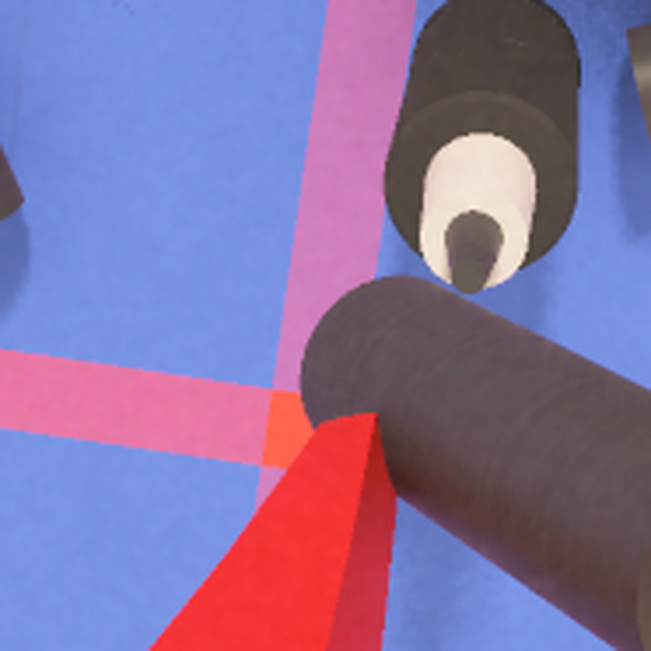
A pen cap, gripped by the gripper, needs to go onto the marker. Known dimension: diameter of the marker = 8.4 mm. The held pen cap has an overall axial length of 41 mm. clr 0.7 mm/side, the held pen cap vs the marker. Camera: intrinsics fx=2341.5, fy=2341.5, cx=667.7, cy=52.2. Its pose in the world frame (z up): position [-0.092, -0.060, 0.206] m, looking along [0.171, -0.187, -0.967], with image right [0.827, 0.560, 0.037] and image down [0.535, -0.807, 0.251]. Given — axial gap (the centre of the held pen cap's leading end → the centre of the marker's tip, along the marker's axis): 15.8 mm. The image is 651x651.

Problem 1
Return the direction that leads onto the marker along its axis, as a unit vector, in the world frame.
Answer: [0.00, 0.00, -1.00]
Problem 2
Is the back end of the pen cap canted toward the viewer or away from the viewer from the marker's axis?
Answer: toward
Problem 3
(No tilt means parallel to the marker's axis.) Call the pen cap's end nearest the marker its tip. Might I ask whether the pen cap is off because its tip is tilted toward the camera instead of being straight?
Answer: No
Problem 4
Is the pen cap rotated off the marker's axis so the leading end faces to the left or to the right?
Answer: left
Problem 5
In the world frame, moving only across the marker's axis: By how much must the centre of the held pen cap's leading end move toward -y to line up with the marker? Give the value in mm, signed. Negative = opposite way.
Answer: -3
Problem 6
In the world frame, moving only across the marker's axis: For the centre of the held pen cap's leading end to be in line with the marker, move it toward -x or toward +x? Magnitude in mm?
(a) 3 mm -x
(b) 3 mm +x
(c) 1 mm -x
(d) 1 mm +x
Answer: b
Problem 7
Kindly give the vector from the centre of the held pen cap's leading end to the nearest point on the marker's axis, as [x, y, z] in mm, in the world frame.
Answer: [3.4, 2.5, 0.0]
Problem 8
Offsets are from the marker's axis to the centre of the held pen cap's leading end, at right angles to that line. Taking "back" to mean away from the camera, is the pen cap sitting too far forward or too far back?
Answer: too far back
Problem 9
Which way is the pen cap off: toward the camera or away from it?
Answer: Away from the camera, 1 mm.
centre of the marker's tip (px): (469, 276)
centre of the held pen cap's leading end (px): (389, 369)
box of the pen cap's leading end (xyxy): [298, 274, 476, 463]
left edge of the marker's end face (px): (450, 274)
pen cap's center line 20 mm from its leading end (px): (538, 457)
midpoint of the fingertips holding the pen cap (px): (590, 413)
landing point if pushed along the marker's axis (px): (407, 280)
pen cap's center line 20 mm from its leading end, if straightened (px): (359, 513)
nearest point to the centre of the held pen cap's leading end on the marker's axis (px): (457, 365)
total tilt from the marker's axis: 29 degrees
